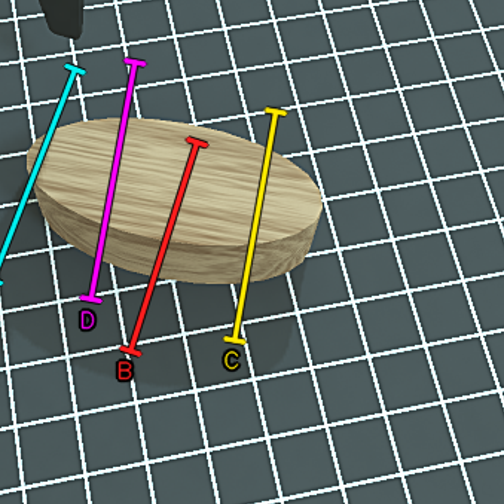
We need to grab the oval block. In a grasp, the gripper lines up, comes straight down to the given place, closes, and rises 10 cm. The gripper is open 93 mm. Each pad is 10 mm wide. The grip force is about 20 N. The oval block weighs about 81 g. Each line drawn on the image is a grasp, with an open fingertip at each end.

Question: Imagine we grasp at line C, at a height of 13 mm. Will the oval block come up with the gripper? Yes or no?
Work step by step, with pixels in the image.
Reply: Open fingertips: (234, 340) and (275, 111)
Way in: clear.
The fingers overlap it by 24 mm from their tips.
Width at the pads: 40 mm
Once gripped, the pads press on it about 10° from head-on.
Weight: about 81 g
Center of mass: (174, 202), 30 mm horizontally from the middle of where it's gripped
The pads can hold that.
Answer: Yes
